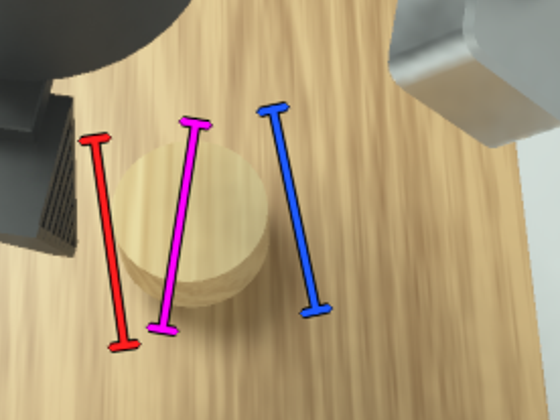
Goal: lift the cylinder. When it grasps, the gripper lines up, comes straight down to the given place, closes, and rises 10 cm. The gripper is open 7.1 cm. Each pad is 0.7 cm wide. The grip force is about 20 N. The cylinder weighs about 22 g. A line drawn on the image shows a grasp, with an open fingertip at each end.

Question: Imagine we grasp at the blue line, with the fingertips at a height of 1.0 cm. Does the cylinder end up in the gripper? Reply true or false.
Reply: false
